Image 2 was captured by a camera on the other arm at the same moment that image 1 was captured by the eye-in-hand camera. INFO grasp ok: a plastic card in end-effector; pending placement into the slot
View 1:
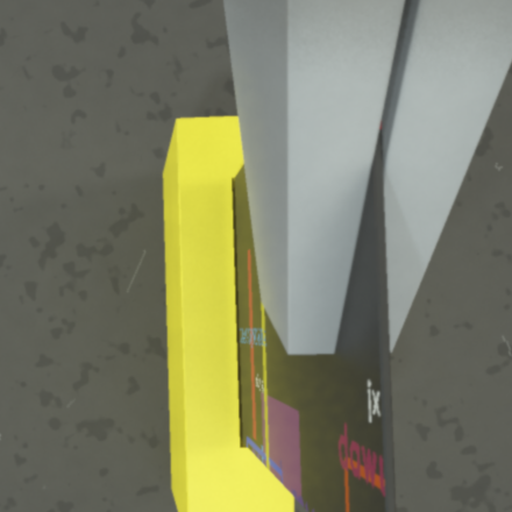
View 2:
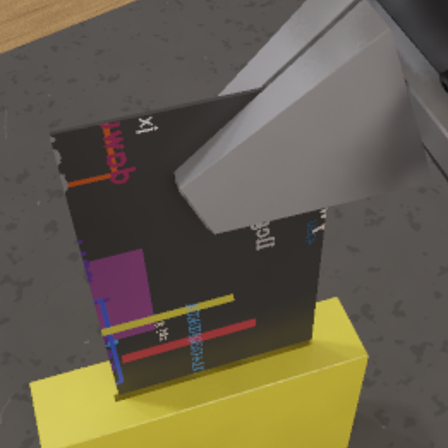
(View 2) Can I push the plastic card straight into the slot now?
Yes. It's lined up and straight, so slide it straight in.
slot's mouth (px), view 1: (241, 311)
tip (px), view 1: (240, 309)
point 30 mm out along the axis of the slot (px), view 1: (269, 307)
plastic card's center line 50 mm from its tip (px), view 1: (294, 300)
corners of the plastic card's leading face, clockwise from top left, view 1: (234, 184), (239, 183), (247, 435), (242, 435)
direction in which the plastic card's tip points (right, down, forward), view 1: [0.07, 0.03, 1.00]
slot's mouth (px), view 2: (216, 368)
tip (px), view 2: (217, 365)
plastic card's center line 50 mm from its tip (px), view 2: (209, 238)
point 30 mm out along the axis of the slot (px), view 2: (212, 301)
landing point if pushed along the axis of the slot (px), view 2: (217, 367)
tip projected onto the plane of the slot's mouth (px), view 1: (240, 309)

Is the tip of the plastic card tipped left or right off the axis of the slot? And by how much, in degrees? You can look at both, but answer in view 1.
right, 1°

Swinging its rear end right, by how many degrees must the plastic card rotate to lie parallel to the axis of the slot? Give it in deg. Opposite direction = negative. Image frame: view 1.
1

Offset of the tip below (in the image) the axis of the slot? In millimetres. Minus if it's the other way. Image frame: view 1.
-0.5
